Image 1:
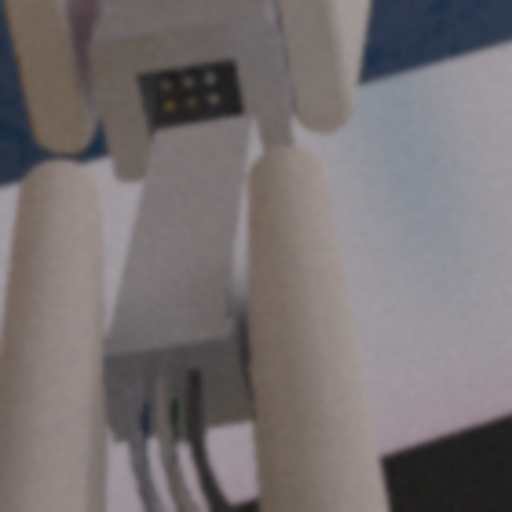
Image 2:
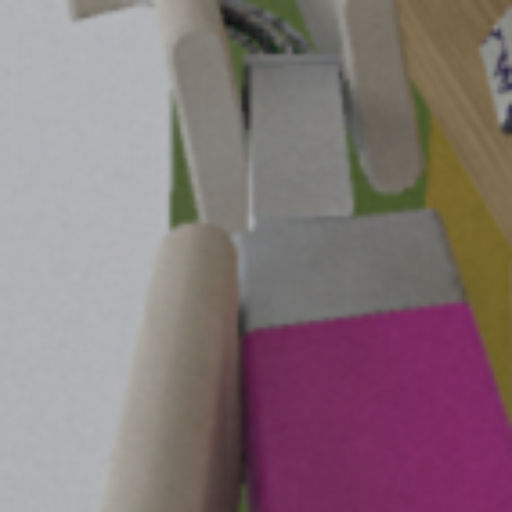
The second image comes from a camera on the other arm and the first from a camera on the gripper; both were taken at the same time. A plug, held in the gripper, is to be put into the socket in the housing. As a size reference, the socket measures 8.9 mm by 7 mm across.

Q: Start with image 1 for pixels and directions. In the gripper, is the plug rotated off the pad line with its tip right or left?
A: Right
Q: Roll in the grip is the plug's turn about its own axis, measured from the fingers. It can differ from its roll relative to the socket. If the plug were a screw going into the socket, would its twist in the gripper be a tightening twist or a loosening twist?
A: It would be a loosening twist of 12 degrees.
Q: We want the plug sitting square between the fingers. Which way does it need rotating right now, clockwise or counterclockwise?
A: It needs rotating clockwise, by 12°.
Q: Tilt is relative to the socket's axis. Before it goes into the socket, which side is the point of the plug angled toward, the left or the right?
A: It's angled toward the right.
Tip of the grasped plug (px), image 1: (213,154)
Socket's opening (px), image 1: (192,100)
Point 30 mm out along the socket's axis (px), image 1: (176,319)
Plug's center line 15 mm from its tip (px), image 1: (194,265)
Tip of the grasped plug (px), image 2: (301,249)
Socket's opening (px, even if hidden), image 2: (338,301)
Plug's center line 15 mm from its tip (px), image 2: (296,156)
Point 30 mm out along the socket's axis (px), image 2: (300,117)
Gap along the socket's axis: 8.5 mm
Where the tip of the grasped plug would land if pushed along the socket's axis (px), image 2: (312,310)
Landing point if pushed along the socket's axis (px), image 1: (216,101)
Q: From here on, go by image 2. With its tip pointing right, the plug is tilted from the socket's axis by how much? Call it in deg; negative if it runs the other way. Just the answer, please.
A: -4
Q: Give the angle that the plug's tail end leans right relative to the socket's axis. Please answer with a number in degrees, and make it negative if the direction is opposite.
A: 4
